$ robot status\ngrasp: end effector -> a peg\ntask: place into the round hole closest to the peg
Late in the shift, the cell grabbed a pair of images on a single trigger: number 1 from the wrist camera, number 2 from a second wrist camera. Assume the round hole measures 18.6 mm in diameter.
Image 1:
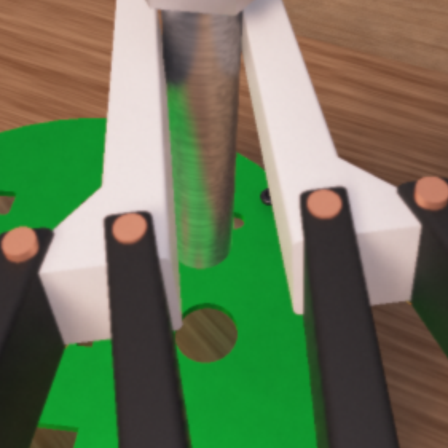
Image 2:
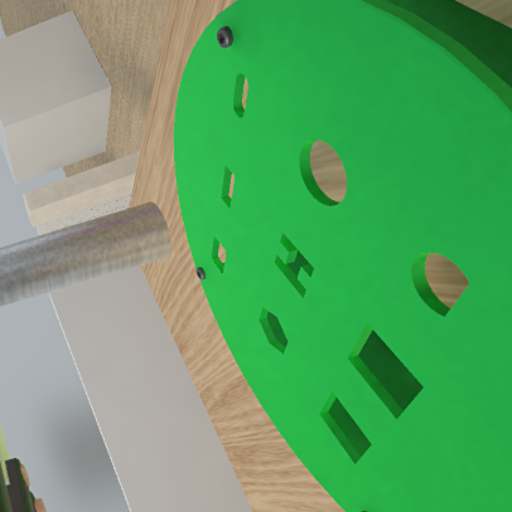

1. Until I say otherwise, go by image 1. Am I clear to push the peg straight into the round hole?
No. Tilt the peg's tail end 3 degrees to the left, pivoting on its tip. Move the peg 0.9 mm further from the camera. Then push it straight in.
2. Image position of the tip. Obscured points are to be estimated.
(200, 241)
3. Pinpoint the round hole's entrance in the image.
(206, 331)
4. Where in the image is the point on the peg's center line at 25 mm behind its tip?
(201, 175)
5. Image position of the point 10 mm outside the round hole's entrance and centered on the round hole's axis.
(204, 312)
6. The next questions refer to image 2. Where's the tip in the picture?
(158, 229)
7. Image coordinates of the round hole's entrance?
(321, 173)
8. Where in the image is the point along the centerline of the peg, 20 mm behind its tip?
(86, 251)
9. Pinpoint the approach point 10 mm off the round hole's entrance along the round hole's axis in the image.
(283, 186)
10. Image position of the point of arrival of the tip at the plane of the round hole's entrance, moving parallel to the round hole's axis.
(324, 173)
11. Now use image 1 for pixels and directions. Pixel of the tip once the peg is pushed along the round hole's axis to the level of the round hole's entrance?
(207, 334)
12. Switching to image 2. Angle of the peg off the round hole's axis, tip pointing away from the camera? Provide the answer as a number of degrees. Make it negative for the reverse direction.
2
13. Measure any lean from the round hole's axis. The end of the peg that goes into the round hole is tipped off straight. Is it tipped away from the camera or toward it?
away
